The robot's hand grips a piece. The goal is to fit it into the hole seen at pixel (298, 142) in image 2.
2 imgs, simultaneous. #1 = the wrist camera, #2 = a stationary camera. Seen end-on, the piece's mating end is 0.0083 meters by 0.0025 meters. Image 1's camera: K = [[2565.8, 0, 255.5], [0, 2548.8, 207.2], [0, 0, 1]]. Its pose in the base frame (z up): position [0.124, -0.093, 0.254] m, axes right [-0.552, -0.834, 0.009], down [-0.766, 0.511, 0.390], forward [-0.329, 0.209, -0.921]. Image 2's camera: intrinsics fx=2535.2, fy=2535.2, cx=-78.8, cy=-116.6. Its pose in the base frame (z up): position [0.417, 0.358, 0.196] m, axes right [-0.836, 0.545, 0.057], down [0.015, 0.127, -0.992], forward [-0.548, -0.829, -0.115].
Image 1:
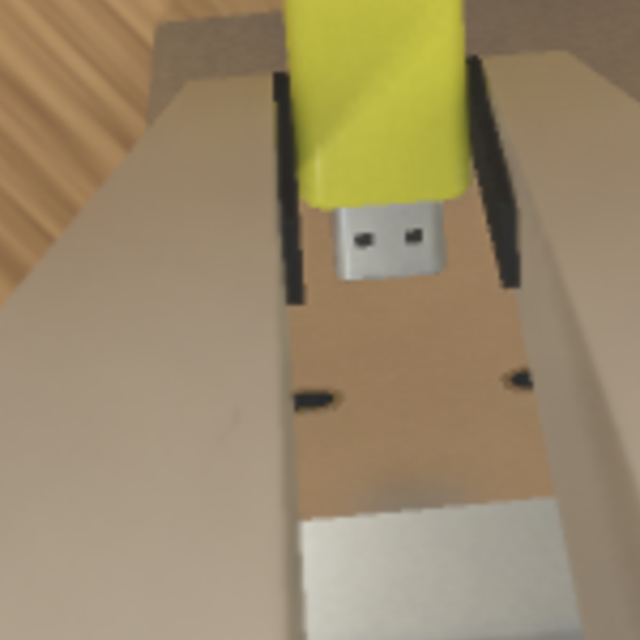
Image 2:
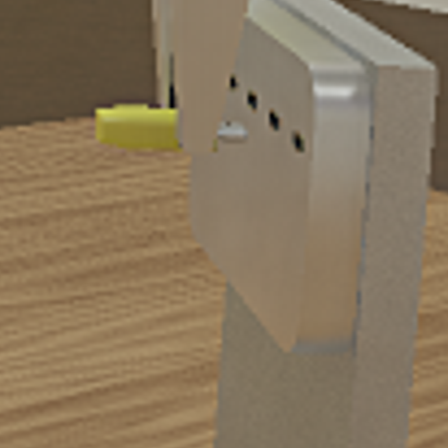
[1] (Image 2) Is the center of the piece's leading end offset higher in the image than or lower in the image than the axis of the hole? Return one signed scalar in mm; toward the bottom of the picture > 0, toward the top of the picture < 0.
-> -1.6

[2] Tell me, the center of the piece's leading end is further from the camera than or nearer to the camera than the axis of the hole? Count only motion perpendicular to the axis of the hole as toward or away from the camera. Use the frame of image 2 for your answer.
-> Further

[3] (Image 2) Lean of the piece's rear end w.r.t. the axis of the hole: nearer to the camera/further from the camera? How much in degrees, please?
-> Further, 1 deg

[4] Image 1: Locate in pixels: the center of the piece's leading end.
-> [390, 272]

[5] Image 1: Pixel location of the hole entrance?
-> [277, 404]

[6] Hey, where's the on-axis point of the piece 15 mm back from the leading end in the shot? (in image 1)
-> [377, 84]

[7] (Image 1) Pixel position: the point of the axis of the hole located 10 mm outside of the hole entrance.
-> [264, 285]

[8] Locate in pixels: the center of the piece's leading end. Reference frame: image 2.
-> [244, 132]

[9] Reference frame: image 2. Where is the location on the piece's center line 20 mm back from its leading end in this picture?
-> [154, 128]

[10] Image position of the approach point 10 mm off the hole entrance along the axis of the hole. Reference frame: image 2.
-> [253, 140]

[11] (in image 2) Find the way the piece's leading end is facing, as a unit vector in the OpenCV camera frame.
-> [1.00, 0.05, 0.08]

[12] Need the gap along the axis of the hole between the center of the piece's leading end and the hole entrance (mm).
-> 9.9 mm

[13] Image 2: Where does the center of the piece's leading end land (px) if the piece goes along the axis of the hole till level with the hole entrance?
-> [287, 134]

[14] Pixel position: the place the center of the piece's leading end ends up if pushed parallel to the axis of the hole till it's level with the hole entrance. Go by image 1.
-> [401, 390]
